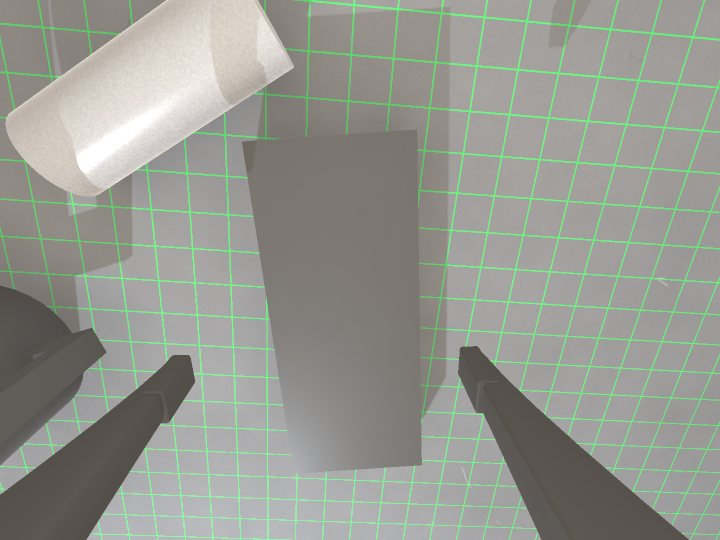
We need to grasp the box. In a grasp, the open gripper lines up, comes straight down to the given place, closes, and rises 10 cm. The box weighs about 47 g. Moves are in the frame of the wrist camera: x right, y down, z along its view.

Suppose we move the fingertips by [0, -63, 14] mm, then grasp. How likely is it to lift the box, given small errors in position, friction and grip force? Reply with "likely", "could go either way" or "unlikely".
could go either way
